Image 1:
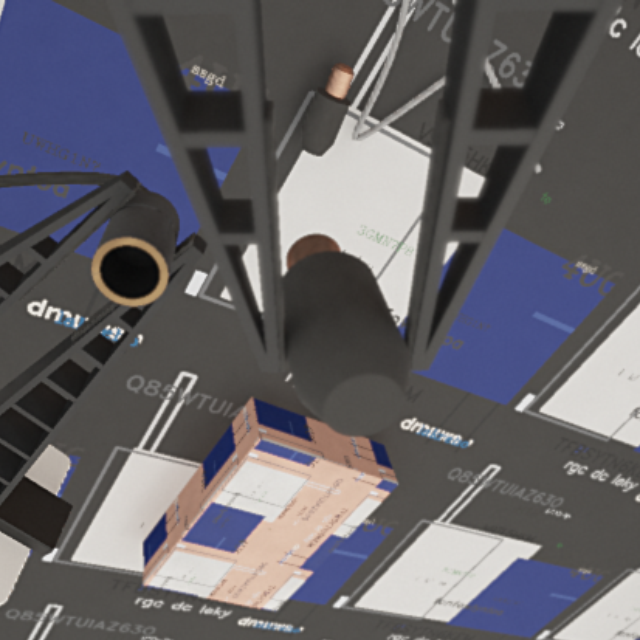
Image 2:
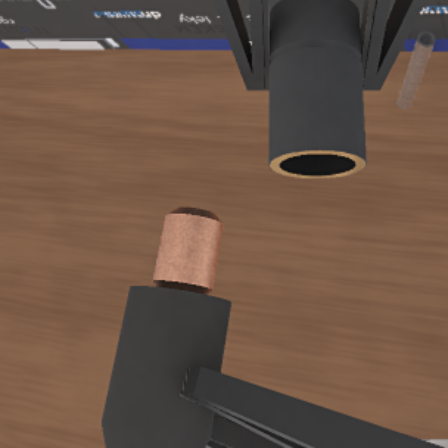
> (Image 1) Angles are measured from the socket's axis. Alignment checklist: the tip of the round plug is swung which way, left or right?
left

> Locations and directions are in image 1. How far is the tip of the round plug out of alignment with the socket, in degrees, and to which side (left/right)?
6 degrees, left

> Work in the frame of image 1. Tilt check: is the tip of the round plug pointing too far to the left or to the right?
left

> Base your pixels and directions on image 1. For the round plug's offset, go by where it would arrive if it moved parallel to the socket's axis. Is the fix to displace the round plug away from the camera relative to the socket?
Yes

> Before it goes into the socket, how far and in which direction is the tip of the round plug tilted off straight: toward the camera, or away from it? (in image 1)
4° toward the camera

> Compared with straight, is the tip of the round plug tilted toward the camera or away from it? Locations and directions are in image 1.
The tip is tilted 4° toward the camera.

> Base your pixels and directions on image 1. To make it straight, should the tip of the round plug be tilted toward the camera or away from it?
The tip should be tilted 4° away from the camera.

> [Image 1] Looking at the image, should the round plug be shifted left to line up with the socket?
Yes

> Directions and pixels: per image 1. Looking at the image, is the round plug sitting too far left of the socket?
No

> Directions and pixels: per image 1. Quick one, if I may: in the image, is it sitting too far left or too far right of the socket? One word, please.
right
